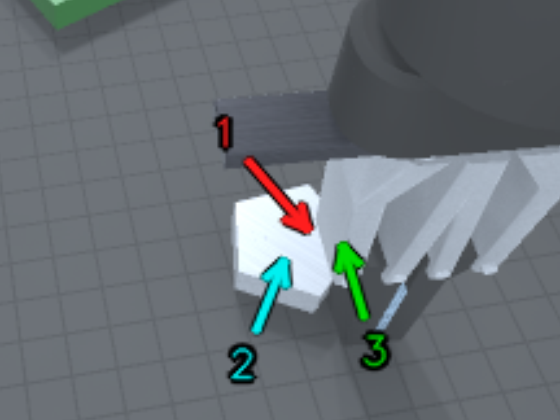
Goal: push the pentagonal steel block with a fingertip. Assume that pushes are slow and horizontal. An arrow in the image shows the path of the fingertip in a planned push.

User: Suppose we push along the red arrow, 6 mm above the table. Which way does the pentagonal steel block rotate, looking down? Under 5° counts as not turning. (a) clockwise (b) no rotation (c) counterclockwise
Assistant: a
